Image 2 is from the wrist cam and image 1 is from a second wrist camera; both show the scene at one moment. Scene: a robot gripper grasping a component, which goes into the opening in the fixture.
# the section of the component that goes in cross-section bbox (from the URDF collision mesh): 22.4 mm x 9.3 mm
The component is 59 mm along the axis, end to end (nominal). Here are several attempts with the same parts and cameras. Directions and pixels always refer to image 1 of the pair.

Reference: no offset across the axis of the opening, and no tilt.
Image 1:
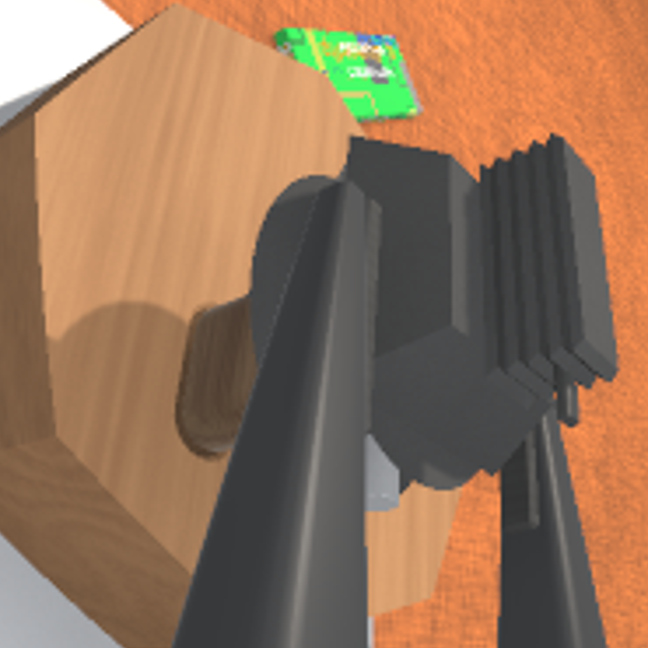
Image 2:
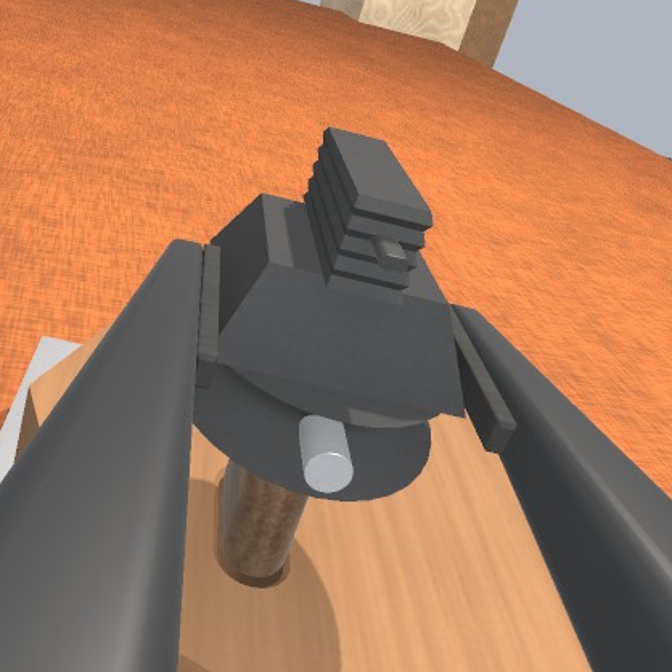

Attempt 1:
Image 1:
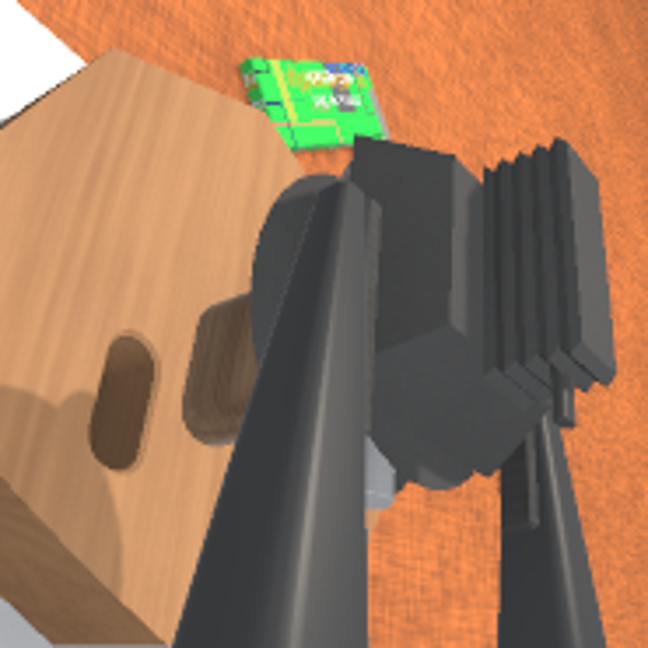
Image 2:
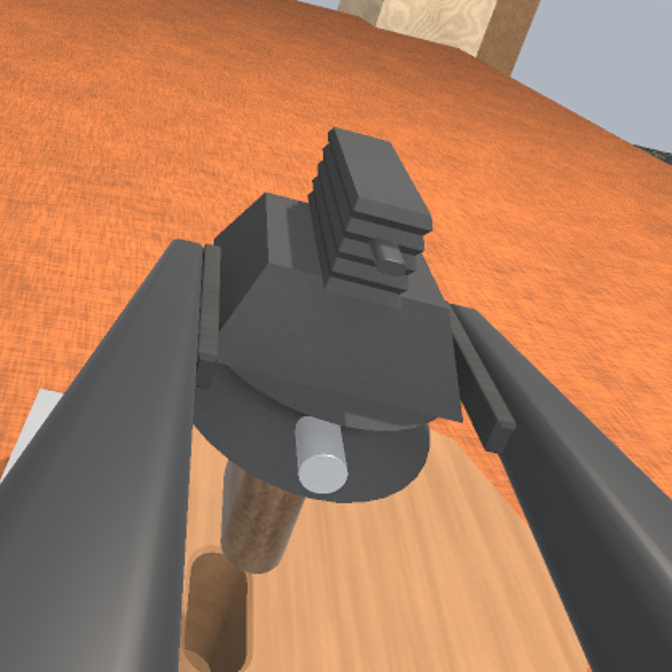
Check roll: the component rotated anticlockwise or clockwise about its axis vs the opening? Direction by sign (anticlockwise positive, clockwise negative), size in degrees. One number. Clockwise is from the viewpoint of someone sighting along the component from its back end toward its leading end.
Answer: 0
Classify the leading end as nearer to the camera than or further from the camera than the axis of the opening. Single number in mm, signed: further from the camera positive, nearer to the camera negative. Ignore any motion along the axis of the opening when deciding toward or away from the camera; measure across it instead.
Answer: 0
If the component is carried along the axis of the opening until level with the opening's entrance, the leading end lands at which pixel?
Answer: (126,400)

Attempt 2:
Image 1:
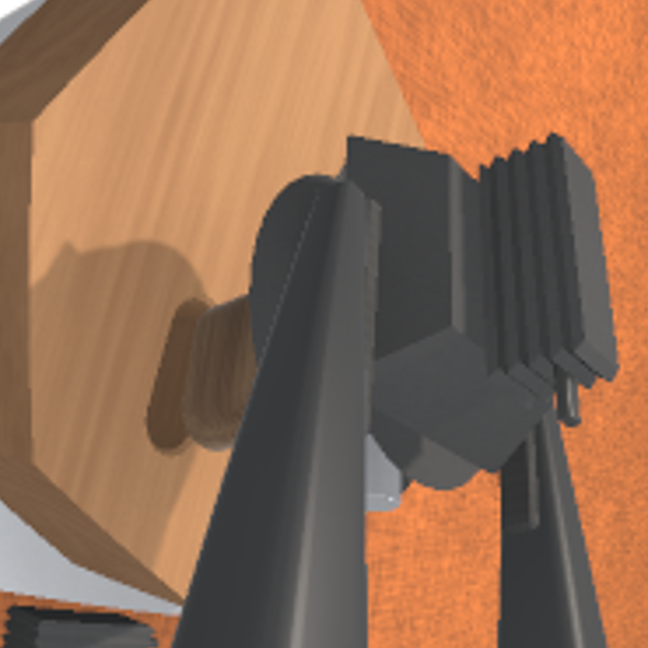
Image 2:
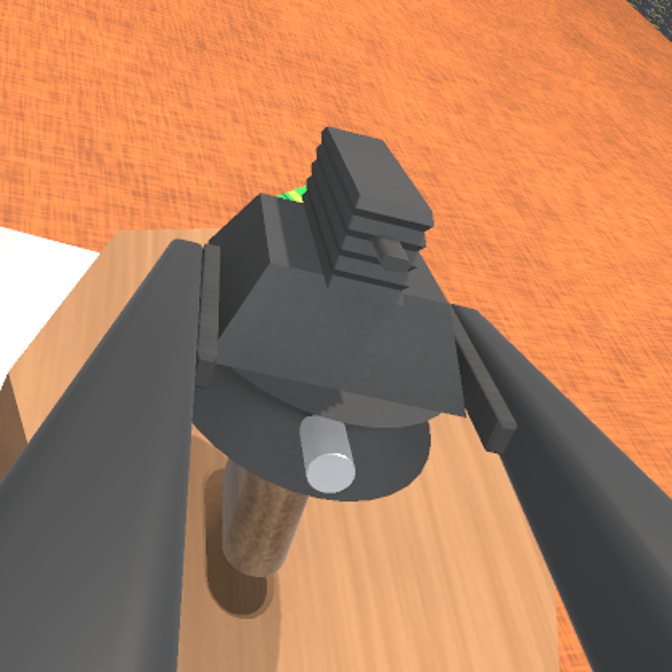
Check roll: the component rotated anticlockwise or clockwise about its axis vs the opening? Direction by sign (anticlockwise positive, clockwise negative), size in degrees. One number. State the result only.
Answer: -9
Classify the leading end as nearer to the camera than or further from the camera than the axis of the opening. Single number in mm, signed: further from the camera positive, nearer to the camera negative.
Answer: 0
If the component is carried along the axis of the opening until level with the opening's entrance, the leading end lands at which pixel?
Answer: (185,374)

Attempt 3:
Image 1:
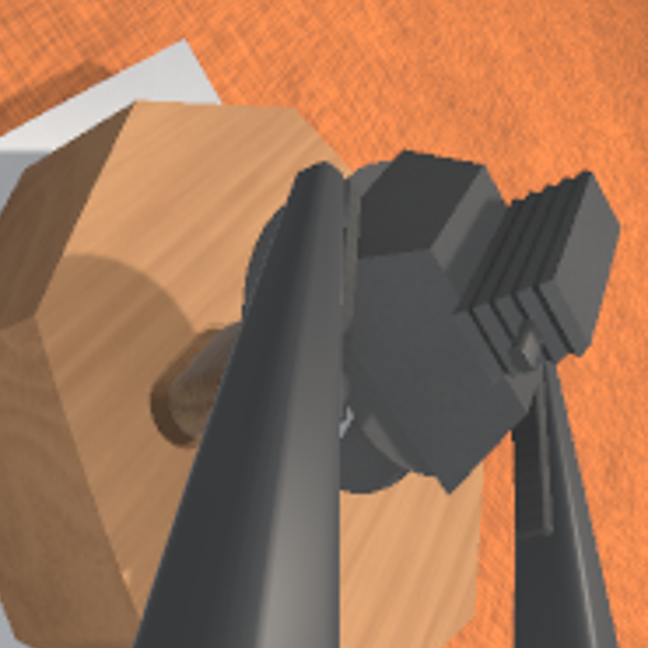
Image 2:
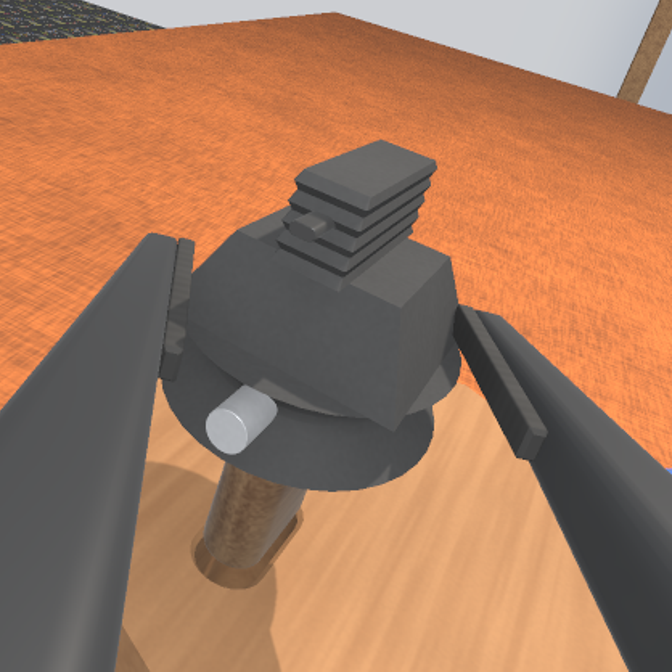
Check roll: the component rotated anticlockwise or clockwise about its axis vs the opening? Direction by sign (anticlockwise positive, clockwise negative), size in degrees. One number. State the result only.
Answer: 0
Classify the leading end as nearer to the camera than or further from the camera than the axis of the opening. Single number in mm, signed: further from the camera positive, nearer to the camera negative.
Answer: 0
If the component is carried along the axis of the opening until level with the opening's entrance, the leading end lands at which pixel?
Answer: (202,384)

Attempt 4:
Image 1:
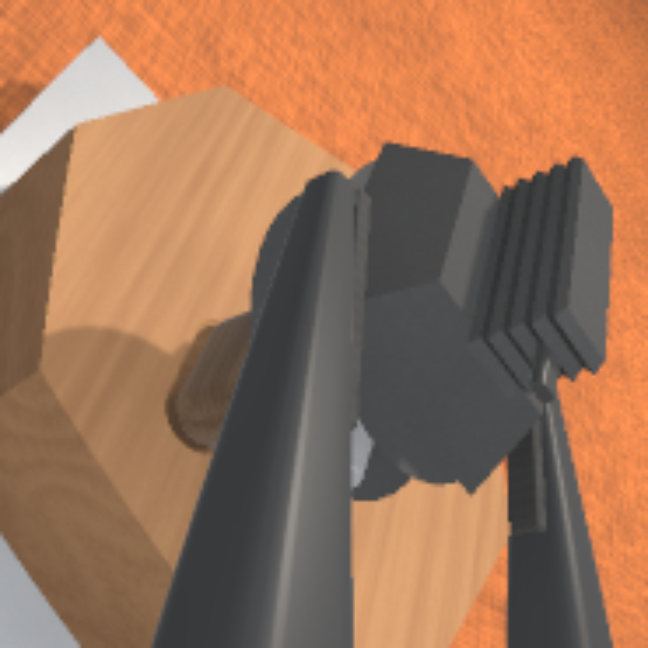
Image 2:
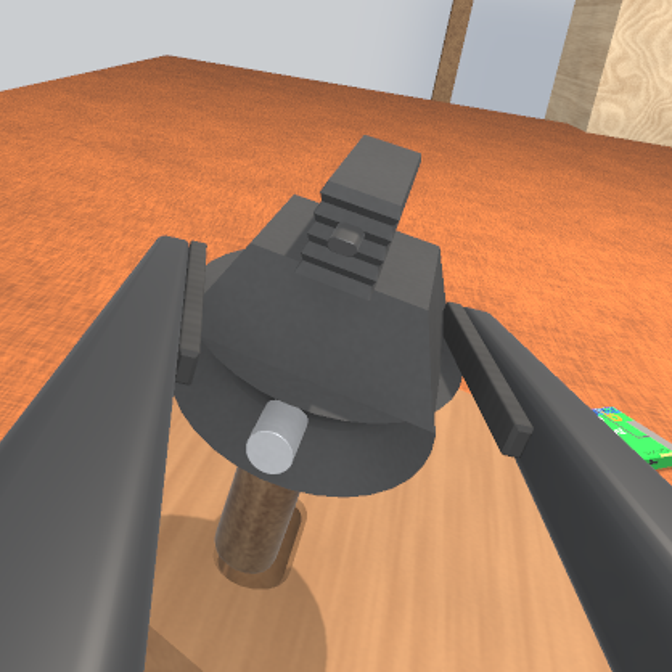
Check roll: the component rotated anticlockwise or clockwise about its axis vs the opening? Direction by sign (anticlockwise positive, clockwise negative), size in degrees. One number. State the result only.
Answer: -1
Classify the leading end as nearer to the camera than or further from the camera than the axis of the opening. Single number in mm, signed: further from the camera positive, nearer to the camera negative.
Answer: -2
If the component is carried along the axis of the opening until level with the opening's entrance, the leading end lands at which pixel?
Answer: (201,390)

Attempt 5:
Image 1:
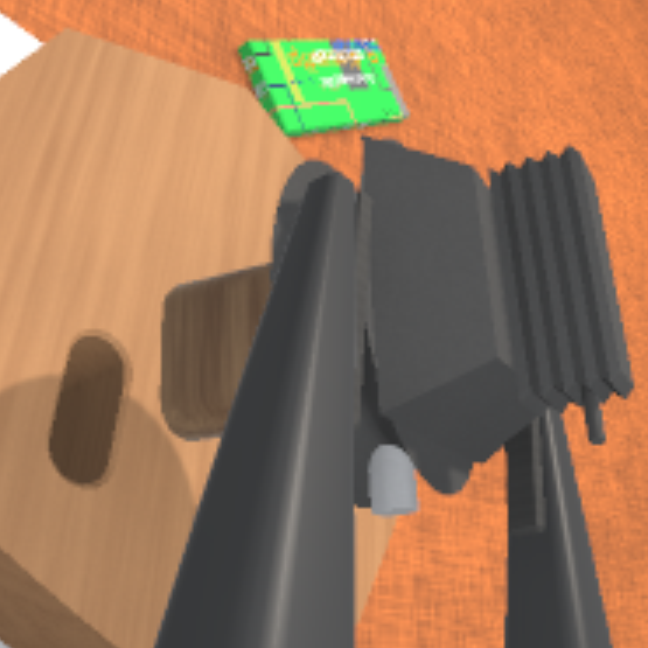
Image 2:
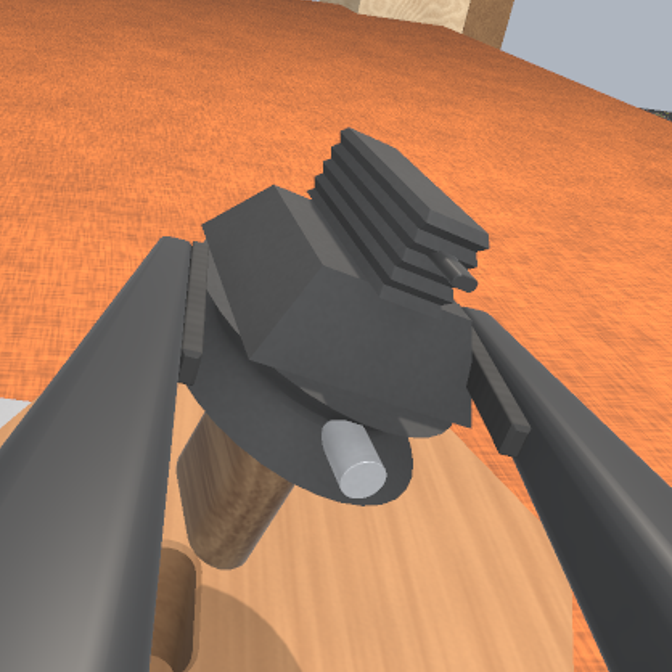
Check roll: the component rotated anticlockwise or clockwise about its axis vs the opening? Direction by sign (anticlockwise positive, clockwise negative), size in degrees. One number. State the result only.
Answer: 12
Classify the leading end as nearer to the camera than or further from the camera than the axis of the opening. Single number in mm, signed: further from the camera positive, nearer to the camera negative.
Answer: 7
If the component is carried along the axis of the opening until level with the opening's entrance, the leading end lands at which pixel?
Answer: (124,387)
